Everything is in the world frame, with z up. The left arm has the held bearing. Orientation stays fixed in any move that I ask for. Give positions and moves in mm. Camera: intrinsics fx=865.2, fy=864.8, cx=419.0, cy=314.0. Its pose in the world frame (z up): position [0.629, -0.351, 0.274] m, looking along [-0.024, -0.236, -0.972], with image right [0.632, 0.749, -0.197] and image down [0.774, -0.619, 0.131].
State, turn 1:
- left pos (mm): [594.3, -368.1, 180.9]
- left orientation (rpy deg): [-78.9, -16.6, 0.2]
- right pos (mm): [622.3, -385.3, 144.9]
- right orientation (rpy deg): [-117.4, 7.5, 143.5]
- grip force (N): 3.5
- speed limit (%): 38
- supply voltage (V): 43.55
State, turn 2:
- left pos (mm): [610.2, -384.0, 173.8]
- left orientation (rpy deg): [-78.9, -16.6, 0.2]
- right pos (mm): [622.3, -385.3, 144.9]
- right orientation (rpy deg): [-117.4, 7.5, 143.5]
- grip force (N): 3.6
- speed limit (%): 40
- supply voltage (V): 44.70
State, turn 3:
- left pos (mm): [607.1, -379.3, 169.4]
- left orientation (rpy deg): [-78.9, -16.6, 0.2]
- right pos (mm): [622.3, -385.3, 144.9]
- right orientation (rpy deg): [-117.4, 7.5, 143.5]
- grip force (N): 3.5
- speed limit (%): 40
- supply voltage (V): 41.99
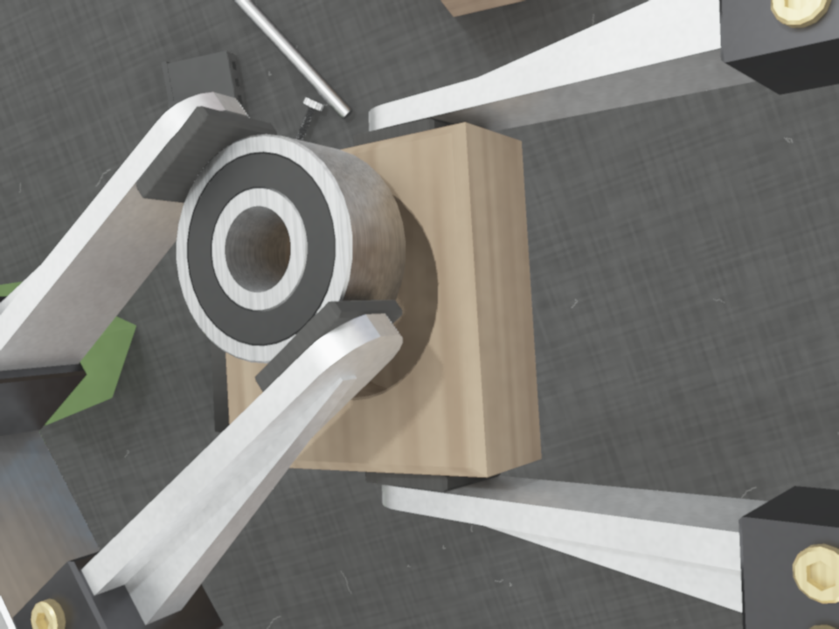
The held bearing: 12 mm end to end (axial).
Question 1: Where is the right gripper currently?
[622.3, -385.3, 144.9]

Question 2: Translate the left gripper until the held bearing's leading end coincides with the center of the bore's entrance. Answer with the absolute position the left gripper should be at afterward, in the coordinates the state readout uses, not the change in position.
[613.9, -379.8, 167.9]
